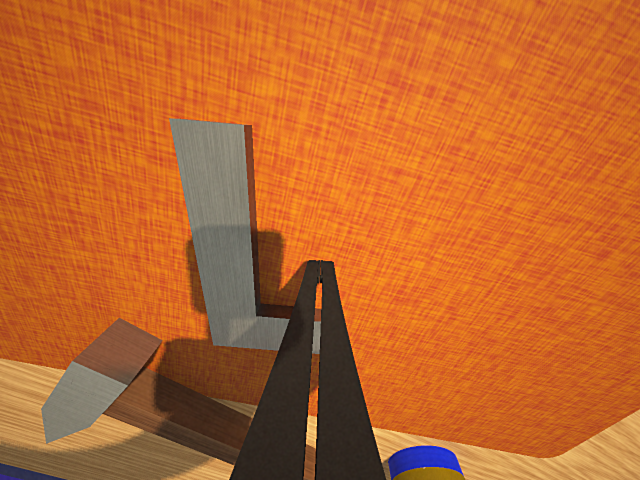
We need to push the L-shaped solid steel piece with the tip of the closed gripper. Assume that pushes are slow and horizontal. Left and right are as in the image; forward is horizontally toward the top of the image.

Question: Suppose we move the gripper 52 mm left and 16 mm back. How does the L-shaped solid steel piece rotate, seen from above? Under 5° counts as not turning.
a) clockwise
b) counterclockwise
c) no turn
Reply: c

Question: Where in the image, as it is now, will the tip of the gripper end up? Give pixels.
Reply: (227, 285)

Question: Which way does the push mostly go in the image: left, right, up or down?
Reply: left

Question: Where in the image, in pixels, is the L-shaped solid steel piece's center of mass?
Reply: (247, 278)

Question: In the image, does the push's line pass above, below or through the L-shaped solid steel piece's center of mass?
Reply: Through it

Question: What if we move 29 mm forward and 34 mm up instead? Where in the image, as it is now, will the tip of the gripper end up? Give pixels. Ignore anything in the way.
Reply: (317, 244)

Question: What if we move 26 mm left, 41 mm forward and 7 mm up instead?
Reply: (257, 187)

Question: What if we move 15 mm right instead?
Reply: (348, 263)
